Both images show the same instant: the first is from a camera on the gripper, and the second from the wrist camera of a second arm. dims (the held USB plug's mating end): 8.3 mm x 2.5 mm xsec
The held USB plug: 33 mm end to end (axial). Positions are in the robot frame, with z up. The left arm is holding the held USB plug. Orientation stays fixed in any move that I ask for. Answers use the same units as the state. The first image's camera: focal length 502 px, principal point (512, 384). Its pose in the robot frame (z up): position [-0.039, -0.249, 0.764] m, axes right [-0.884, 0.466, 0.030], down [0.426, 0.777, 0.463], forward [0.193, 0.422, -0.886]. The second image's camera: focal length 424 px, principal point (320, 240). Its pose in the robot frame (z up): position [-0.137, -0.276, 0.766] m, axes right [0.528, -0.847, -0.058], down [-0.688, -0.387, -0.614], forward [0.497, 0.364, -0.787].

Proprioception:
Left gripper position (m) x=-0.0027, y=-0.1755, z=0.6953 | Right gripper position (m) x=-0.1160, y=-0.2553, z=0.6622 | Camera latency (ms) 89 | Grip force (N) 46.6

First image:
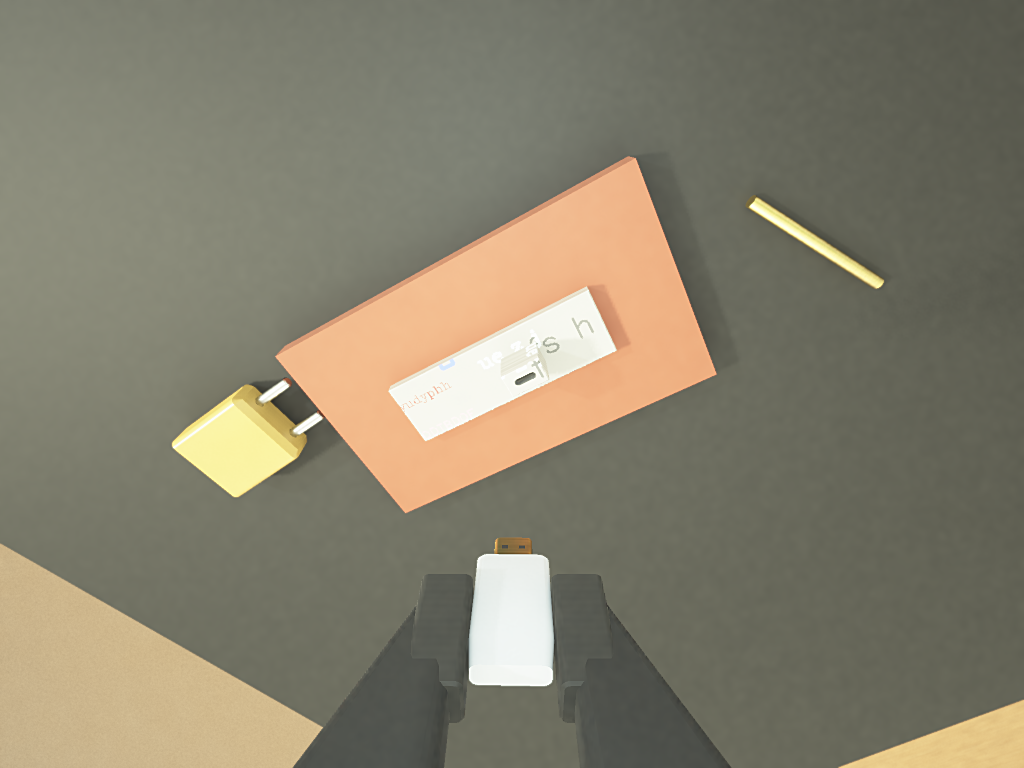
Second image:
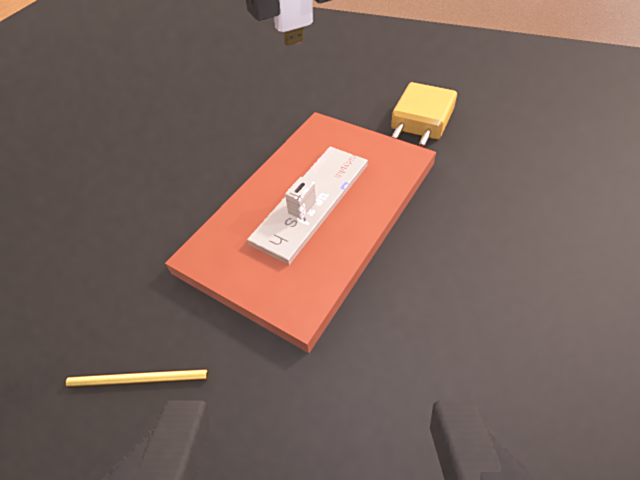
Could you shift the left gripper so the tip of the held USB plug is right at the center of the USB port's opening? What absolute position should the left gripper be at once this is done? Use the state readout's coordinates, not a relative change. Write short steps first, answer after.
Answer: Now at x=-0.0027, y=-0.1755, z=0.6953
Move by x=-0.0068, y=0.0017, z=-0.0773
x: -0.0027 - 0.0068 = -0.0095
y: -0.1755 + 0.0017 = -0.1738
z: 0.6953 - 0.0773 = 0.6180
Answer: x=-0.0095, y=-0.1738, z=0.6180
